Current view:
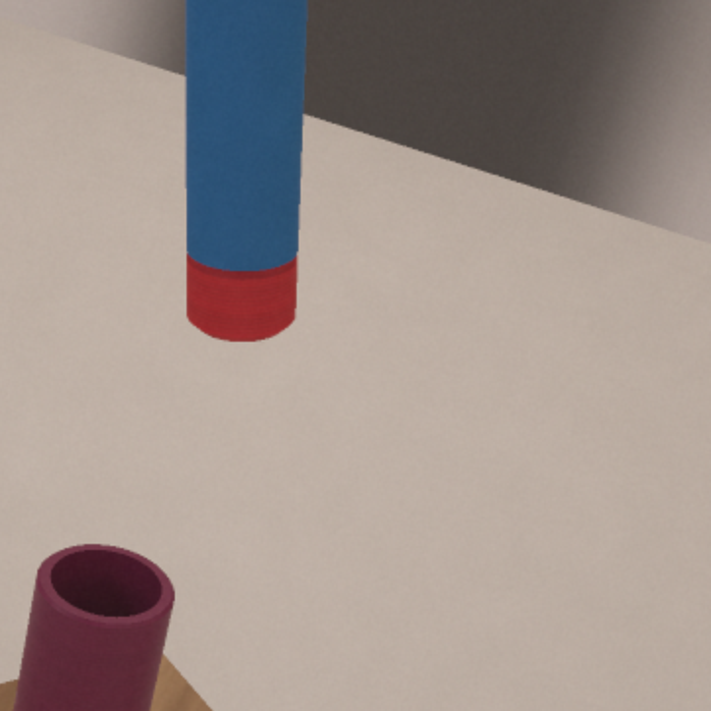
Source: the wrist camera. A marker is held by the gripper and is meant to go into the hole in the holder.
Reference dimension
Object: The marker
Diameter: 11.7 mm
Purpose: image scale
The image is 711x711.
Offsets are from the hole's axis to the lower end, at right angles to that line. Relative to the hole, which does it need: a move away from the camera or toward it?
away
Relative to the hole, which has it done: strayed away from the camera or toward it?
toward
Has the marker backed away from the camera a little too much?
No
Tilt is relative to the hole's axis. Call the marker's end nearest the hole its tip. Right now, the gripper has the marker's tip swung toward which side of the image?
Right
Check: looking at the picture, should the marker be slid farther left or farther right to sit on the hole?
Farther left
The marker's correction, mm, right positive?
-8.8 mm
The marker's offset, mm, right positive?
8.8 mm
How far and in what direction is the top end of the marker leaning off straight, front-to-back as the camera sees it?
3.8° toward the camera
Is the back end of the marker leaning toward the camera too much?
Yes
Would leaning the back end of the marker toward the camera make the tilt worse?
Yes
